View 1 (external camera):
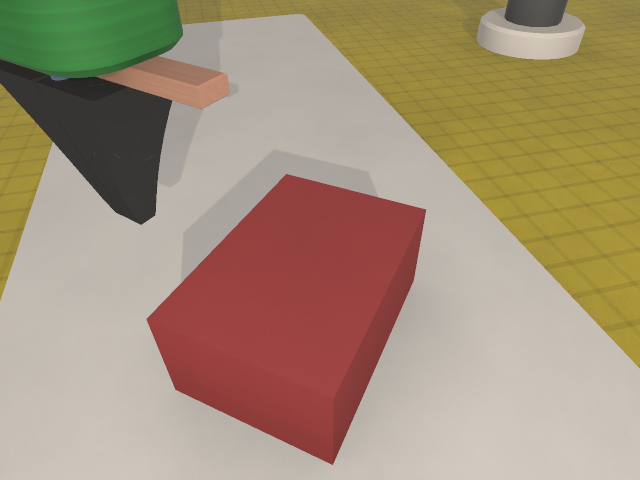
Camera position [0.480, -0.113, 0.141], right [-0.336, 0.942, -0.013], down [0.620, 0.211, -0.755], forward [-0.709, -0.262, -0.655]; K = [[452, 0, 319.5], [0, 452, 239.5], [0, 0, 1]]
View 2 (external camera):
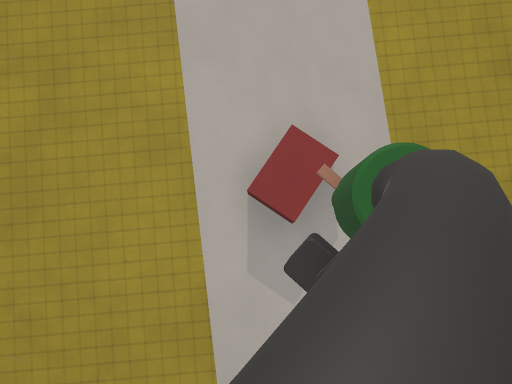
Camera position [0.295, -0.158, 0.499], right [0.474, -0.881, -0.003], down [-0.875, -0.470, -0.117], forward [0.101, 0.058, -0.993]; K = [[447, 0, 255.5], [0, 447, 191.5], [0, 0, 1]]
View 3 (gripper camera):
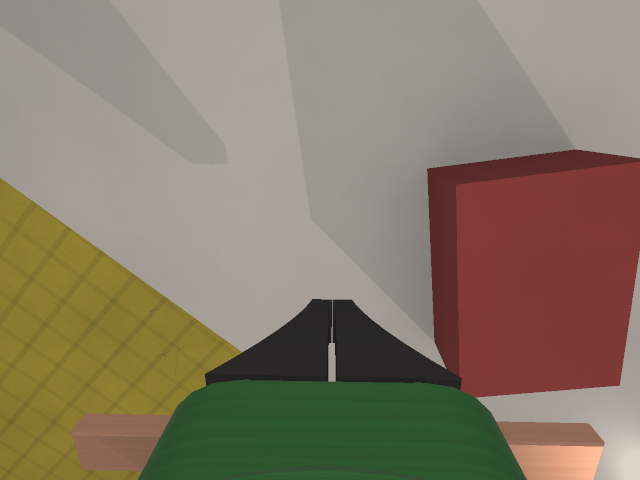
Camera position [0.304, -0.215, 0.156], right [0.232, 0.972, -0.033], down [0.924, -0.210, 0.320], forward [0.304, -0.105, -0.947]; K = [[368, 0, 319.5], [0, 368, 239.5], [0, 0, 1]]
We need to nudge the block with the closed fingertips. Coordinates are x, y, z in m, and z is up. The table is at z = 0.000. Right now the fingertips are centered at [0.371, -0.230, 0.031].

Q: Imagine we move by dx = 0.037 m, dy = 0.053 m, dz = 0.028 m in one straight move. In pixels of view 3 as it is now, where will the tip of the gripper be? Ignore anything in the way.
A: [517, 417]

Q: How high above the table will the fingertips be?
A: 0.060 m

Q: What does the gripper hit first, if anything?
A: Nothing

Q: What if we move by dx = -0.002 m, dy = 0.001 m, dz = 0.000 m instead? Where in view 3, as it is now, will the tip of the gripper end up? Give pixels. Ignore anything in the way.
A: [333, 301]
